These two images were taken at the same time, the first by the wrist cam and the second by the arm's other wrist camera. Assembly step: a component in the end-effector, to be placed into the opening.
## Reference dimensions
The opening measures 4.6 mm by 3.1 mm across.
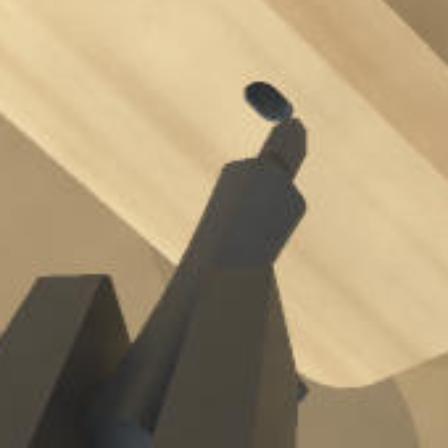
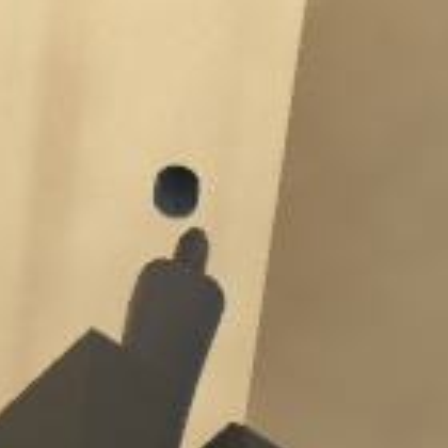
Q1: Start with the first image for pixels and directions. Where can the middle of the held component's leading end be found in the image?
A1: (297, 126)
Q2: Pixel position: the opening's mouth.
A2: (268, 102)
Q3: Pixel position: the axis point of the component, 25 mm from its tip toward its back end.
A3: (161, 387)
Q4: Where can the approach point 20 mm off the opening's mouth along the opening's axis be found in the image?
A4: (191, 294)
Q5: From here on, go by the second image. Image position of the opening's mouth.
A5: (176, 191)
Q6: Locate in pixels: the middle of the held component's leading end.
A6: (195, 239)
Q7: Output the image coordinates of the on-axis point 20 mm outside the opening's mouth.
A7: (144, 411)
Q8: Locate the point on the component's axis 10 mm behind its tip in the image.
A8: (168, 334)
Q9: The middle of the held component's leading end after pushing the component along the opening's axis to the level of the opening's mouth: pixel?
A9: (197, 222)
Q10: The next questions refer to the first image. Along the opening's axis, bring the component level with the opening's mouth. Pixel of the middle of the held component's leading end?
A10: (302, 111)
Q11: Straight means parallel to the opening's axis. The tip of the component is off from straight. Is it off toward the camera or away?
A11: toward
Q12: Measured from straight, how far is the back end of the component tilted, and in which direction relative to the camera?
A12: 4°, away from the camera
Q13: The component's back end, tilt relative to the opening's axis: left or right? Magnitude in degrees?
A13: left, 6°
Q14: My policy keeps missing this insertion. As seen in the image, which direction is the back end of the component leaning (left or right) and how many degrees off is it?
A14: Left, 6 degrees
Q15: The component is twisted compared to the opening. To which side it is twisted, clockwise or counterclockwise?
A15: Clockwise
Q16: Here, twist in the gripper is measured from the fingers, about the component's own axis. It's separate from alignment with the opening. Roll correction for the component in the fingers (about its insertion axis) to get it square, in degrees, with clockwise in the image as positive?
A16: 23°
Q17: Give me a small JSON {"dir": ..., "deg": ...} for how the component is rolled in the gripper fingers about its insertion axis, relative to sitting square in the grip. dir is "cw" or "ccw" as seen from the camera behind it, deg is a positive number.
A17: {"dir": "ccw", "deg": 23}
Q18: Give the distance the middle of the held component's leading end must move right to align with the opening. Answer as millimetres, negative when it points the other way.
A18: -3.2
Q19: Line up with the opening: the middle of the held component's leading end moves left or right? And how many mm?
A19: left, 3.2 mm
